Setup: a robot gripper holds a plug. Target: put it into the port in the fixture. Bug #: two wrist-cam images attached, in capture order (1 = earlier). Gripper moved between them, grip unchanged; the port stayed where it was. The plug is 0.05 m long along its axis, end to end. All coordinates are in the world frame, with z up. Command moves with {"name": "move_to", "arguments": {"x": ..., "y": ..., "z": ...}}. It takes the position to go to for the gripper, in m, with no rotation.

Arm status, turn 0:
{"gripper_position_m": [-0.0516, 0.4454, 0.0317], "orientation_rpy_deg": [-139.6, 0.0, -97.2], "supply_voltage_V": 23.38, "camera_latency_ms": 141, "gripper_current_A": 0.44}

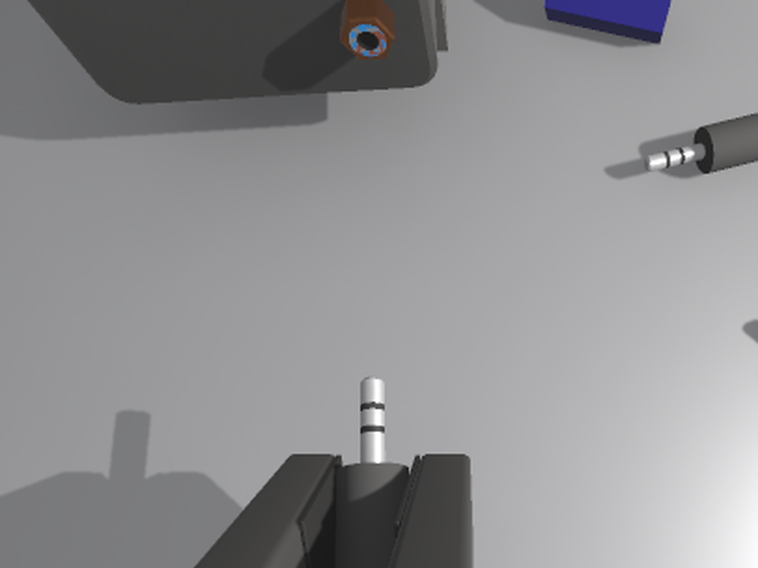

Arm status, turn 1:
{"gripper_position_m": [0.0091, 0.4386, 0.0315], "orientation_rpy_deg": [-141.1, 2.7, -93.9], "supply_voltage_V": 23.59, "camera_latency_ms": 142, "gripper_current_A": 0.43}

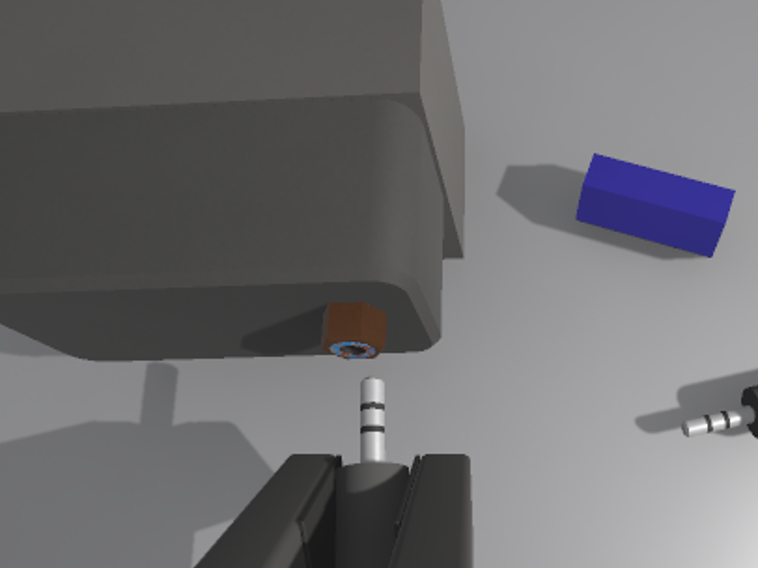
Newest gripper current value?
0.43 A
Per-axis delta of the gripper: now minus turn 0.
[0.0607, -0.0068, -0.0002]
